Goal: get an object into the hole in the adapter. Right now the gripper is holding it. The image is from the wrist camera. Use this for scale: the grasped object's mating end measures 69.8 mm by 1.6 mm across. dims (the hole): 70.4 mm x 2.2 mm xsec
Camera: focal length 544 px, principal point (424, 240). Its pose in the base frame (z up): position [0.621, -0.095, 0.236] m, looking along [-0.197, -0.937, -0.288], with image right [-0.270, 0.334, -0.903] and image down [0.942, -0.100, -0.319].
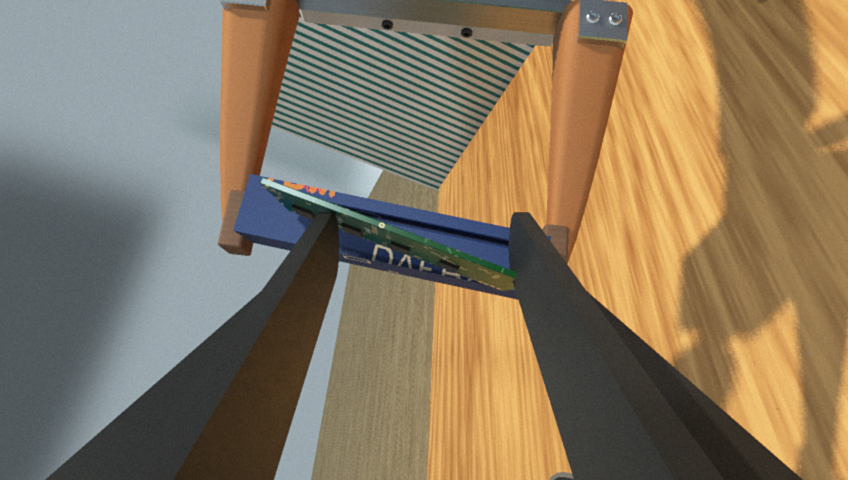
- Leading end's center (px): (397, 248)
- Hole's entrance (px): (405, 222)
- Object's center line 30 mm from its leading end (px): (398, 236)
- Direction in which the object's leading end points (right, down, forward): [-0.06, 0.12, 0.99]
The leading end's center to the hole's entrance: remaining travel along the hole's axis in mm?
Hard to tell when looking along the axis: about 0 to 16 mm. A look from the side would help.
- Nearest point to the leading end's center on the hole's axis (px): (405, 219)
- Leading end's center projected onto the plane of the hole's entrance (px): (398, 251)
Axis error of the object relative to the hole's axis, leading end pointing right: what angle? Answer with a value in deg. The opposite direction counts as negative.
-4
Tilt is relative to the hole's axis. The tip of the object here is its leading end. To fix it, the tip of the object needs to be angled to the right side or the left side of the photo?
It needs to be angled to the right side.
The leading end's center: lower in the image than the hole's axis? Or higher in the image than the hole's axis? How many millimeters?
Lower, 9.2 mm
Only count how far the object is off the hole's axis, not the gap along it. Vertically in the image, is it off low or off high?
Low
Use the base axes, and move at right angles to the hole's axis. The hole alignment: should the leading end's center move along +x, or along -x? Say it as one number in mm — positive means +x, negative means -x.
-9.5
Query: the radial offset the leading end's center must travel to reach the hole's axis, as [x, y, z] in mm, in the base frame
[-9.5, -0.1, 0.1]
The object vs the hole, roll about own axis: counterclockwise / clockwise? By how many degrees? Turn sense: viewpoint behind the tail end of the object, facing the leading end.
Clockwise, 8°
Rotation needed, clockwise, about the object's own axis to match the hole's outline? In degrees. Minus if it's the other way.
-8
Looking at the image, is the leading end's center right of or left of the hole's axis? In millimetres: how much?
Left, 2.4 mm
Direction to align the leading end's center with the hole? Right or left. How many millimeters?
Right, 2.4 mm
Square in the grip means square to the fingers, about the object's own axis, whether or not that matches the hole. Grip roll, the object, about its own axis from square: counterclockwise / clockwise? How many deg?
Clockwise, 20°
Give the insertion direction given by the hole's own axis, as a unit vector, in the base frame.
[0.00, -0.93, -0.36]
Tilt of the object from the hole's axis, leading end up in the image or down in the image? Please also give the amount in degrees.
Up, 5°
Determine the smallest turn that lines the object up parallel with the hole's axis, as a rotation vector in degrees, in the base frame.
[5, -1, 3]
